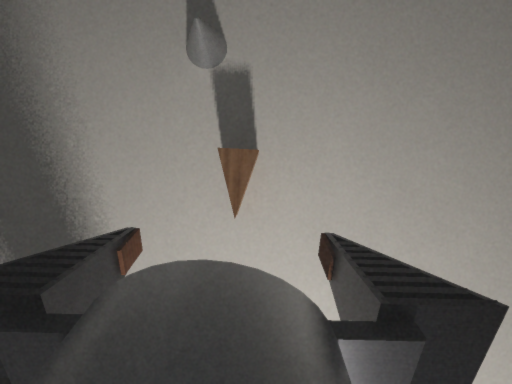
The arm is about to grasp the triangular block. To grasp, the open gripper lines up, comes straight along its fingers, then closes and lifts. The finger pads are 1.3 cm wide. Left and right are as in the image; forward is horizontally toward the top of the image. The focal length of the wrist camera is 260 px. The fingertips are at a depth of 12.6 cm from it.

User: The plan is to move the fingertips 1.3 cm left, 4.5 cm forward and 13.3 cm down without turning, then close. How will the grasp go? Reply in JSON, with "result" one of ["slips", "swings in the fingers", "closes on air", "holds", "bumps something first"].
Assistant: {"result": "holds"}

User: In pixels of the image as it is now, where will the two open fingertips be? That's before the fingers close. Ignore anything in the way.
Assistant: (185, 167) and (272, 170)
